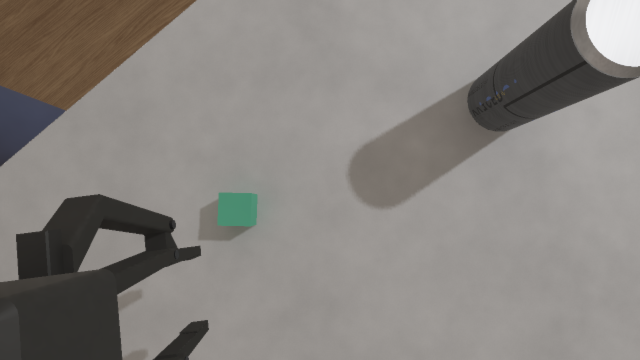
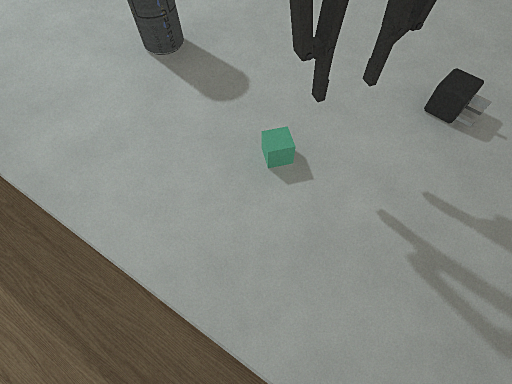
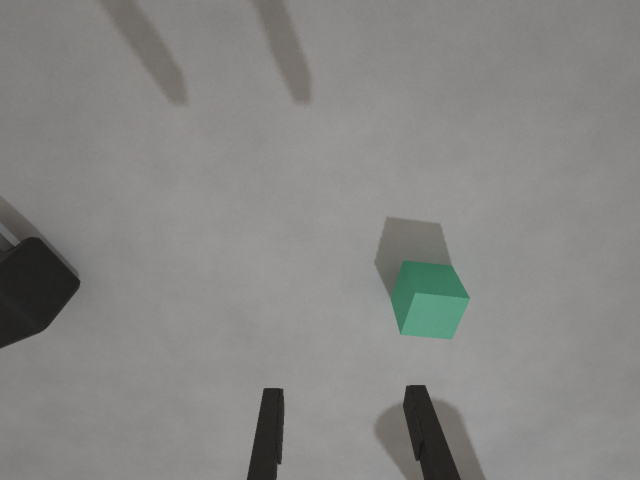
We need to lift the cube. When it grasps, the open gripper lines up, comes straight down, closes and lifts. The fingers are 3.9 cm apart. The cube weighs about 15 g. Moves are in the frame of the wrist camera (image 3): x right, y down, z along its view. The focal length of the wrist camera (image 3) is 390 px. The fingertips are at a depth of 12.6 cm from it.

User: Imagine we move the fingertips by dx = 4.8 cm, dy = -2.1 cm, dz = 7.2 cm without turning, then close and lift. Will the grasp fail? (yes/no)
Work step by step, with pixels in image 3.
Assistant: Open fingertips: [391, 299] and [467, 298]
Their height above the table: 0.8 cm
Way in: clear.
The fingers overlap it by 1.7 cm from their tips.
Width at the pads: 2.6 cm
Once gripped, the pads press on it about 5° from head-on.
Weight: about 15 g
Center of mass: [427, 299], 0.3 cm horizontally from the middle of where it's gripped
The pads can hold that.
Answer: no

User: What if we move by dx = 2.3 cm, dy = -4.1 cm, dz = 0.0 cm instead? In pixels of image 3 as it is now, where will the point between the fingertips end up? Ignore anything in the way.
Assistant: [416, 270]

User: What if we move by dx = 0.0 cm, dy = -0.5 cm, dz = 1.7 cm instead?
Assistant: [341, 364]
